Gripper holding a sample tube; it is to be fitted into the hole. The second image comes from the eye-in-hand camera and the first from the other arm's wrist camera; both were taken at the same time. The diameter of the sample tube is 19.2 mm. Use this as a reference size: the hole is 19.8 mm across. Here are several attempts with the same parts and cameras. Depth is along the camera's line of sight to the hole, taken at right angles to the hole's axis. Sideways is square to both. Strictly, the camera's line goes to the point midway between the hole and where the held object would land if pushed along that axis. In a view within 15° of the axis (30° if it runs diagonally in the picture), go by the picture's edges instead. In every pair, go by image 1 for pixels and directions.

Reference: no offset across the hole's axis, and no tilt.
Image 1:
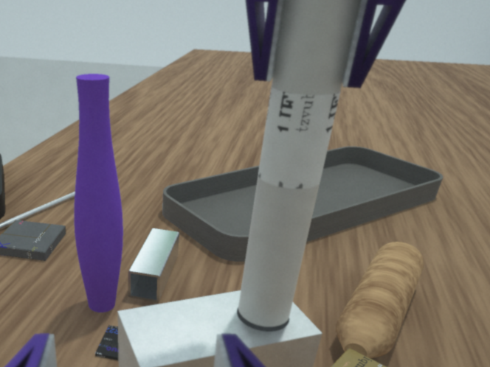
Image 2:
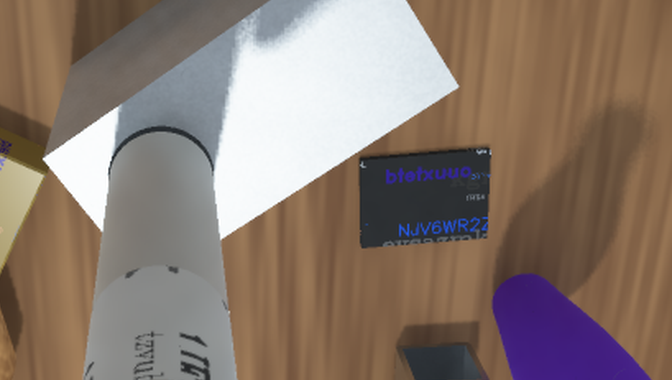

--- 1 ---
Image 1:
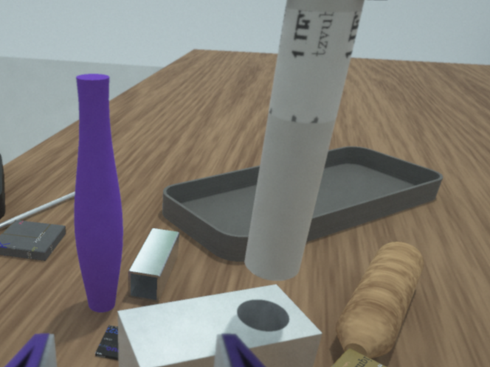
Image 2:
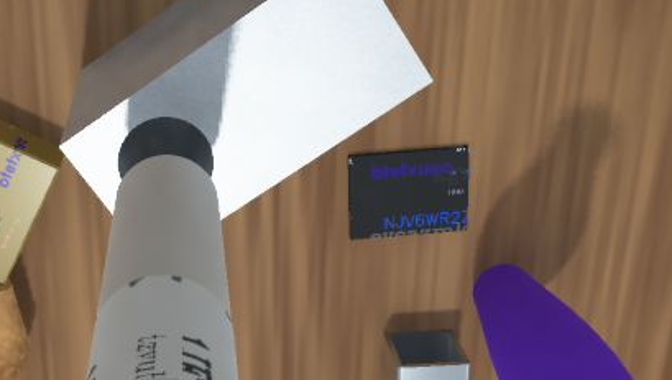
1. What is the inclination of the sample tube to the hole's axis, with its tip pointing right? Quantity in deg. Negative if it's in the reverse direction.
-0.6
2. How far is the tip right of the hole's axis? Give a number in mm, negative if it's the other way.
-0.2
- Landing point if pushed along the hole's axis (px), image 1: [262, 314]

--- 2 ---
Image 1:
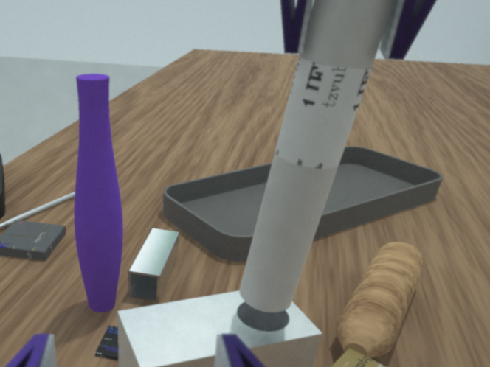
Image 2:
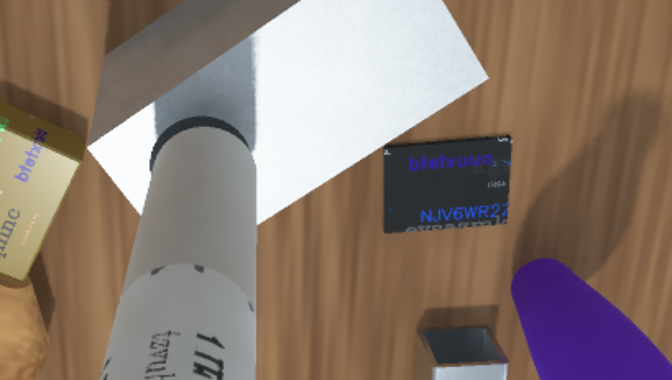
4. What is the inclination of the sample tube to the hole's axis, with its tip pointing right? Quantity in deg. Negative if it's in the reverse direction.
-4.8
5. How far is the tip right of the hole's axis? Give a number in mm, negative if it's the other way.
-0.5
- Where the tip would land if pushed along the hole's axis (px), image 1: [260, 317]

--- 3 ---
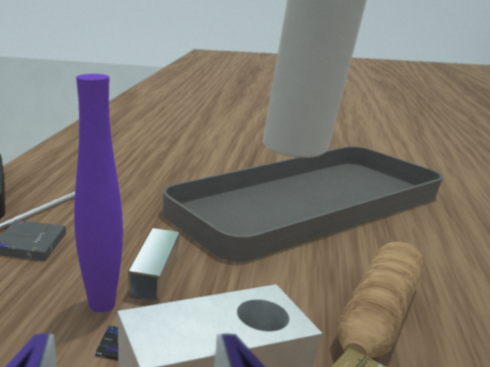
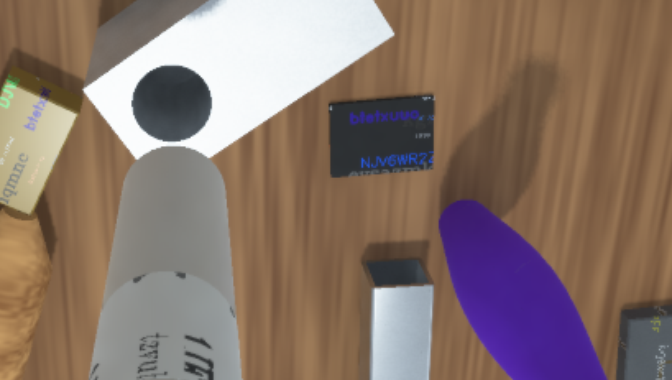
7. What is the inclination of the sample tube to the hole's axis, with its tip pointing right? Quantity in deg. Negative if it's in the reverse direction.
-1.4
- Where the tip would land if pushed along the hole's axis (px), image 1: [261, 321]

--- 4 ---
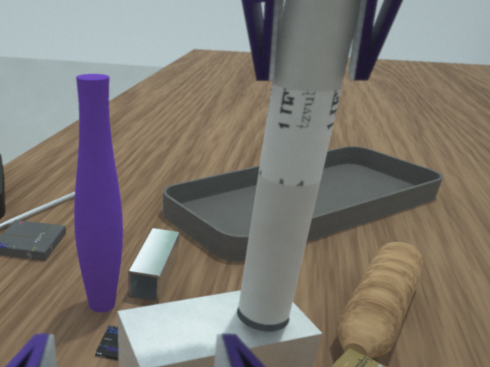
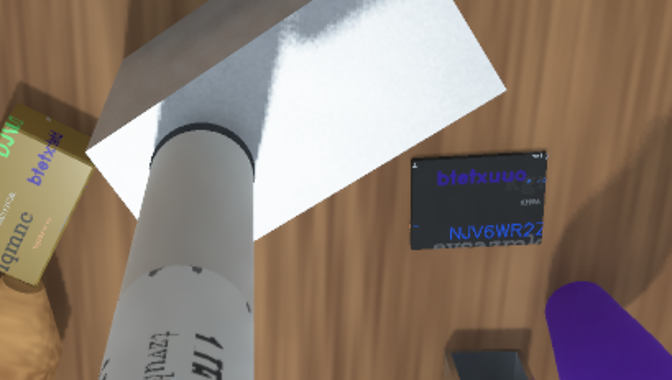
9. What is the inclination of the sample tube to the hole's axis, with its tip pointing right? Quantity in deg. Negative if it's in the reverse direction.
-0.1
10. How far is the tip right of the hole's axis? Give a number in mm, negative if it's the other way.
0.0
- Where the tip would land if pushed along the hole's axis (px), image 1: [262, 314]

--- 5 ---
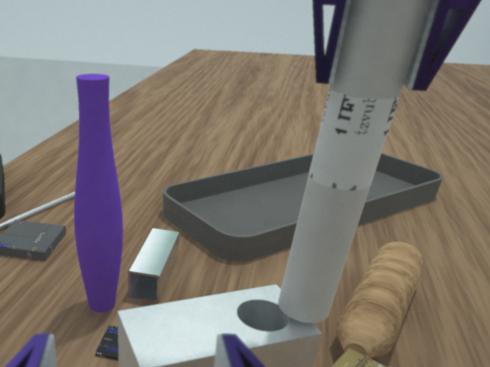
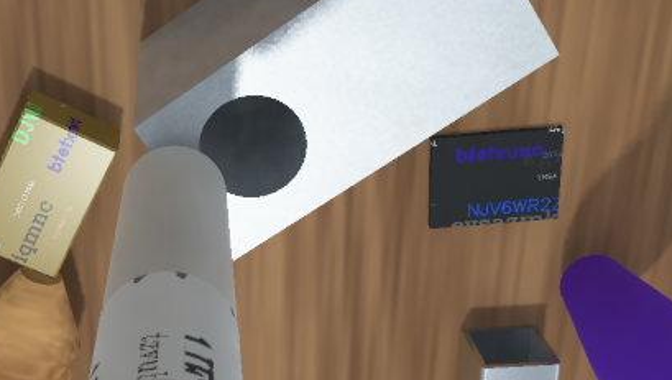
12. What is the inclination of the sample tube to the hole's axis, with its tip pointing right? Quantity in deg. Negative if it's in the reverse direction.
-1.6
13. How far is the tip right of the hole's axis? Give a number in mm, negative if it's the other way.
+13.9
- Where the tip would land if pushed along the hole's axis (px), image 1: [302, 309]
